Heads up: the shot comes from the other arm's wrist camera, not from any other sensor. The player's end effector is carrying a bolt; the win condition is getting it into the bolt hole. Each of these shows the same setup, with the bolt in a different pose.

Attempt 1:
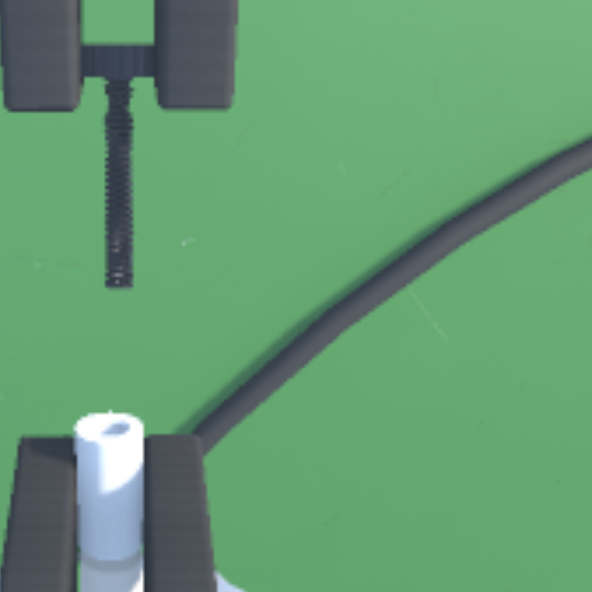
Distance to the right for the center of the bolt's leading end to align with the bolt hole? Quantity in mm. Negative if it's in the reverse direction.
-1.3

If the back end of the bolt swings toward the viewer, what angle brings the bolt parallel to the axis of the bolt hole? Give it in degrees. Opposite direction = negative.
4

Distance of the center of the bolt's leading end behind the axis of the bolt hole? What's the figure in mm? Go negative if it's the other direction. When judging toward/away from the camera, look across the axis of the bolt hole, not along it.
-1.0
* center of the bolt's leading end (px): (119, 286)
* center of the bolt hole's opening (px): (109, 427)

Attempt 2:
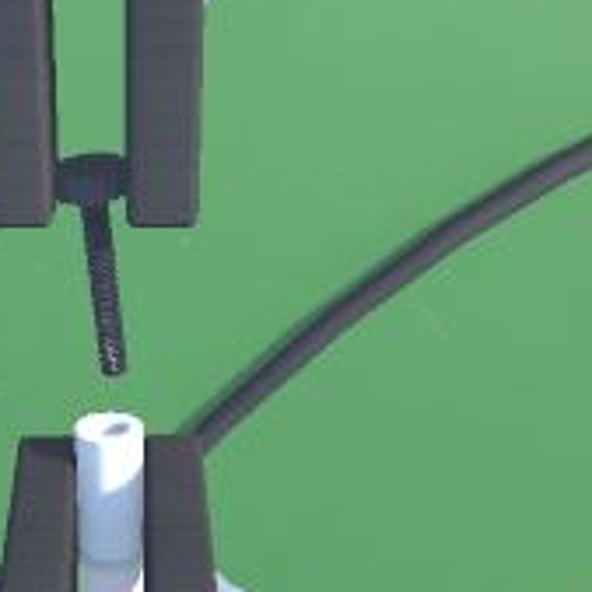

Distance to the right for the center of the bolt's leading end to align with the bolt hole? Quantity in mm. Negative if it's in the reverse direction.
-0.7

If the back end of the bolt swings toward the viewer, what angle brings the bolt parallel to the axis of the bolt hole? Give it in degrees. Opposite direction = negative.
-7

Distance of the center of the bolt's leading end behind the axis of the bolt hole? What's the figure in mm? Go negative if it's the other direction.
1.2
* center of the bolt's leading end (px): (114, 370)
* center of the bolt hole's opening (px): (109, 427)

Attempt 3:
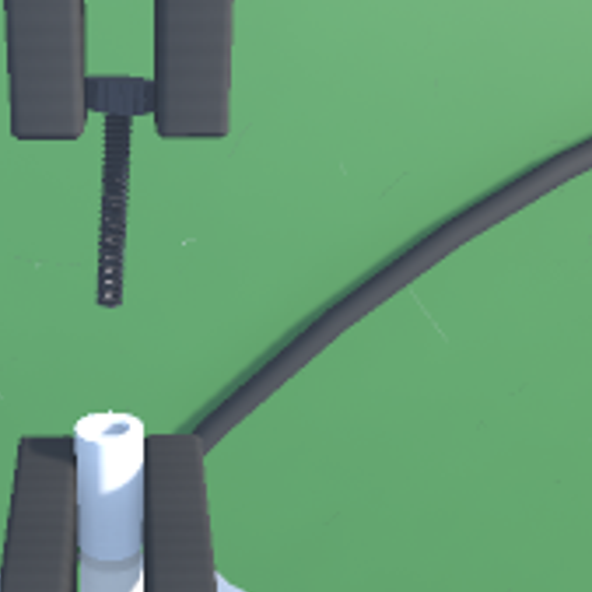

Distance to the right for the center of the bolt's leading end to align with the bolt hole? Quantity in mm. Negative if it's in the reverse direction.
-0.2

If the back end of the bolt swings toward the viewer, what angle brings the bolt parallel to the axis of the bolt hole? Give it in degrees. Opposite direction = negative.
0

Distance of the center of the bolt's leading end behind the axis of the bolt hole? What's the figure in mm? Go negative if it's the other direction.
3.7
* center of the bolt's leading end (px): (108, 303)
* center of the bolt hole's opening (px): (109, 427)

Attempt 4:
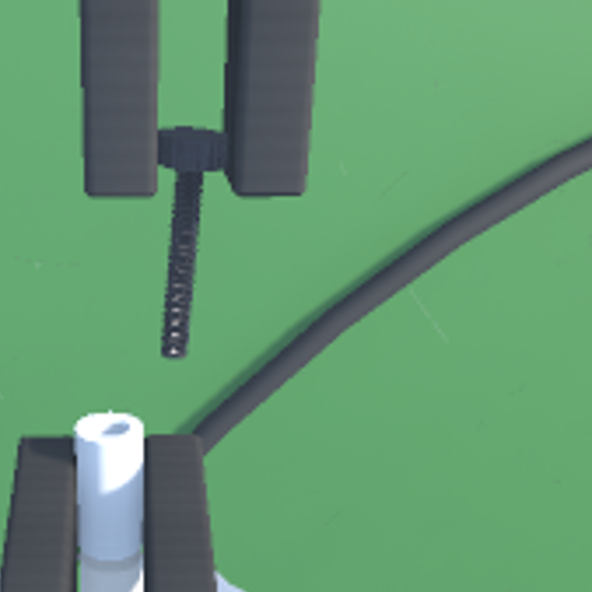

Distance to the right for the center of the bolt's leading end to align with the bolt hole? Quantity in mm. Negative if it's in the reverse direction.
-7.0

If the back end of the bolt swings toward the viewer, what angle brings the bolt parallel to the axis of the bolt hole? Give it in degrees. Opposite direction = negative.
-2

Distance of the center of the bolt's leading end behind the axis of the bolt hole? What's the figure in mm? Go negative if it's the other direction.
0.2
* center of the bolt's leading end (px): (173, 354)
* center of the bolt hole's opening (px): (109, 427)
